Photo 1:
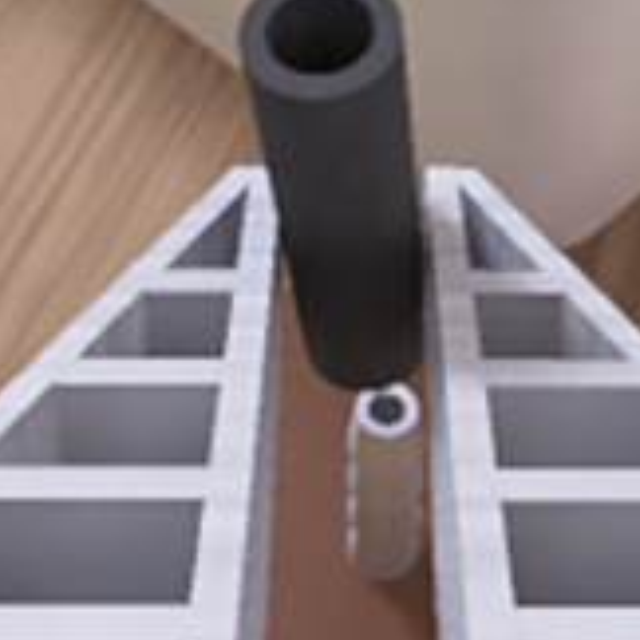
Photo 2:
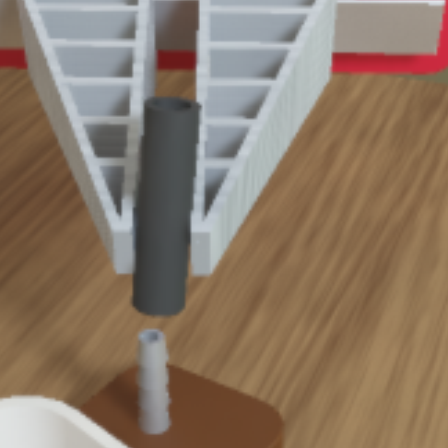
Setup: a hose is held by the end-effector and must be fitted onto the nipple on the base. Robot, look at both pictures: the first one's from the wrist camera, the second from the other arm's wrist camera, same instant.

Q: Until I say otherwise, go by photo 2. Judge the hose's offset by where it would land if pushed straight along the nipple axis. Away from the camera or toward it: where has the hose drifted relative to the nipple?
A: Toward it
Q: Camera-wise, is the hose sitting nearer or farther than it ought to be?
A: nearer
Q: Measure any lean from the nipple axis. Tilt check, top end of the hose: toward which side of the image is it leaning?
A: Right
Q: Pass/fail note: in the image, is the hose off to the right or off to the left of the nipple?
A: Off to the right
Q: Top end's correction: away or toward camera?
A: toward
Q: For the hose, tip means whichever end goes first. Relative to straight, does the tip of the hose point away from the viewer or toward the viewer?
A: toward
